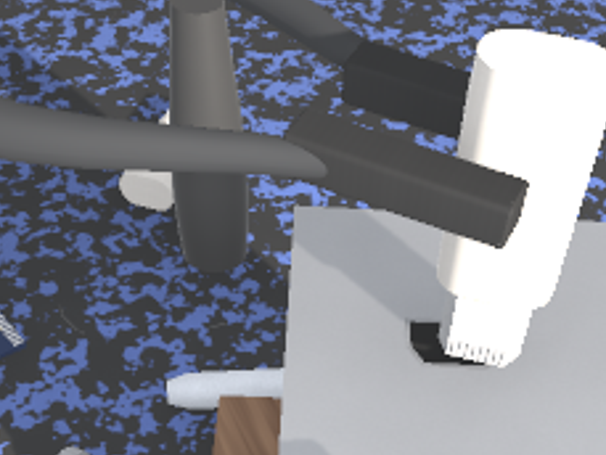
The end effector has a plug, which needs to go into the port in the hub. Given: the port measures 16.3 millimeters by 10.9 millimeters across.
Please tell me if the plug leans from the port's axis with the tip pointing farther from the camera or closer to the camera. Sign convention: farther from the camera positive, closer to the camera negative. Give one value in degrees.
0
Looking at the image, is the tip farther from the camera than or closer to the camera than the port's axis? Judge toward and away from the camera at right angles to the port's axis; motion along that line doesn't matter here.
farther
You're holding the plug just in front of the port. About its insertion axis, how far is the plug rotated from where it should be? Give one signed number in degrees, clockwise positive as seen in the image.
+14°
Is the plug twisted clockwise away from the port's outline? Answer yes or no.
Yes
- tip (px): [479, 342]
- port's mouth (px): [453, 343]
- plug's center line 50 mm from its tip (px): [541, 86]
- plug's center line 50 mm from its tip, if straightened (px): [541, 86]
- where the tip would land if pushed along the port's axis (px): [478, 344]
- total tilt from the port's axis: 0 deg
